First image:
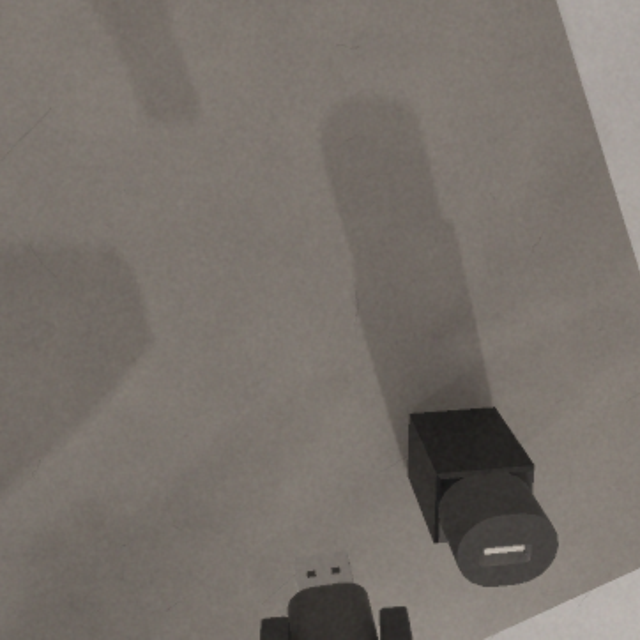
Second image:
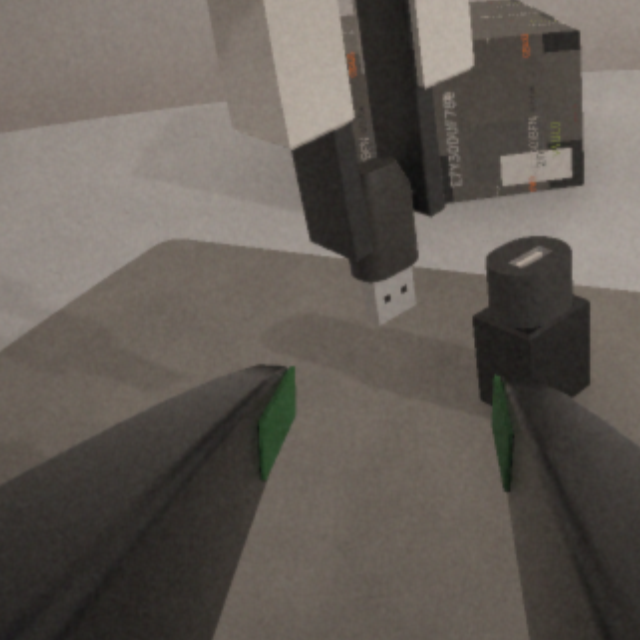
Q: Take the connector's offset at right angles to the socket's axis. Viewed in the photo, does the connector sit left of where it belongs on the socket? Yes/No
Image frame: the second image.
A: Yes

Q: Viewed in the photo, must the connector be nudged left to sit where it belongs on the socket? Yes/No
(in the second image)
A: No

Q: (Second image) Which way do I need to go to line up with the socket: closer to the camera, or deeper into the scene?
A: Deeper into the scene.

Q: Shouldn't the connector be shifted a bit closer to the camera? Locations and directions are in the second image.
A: No
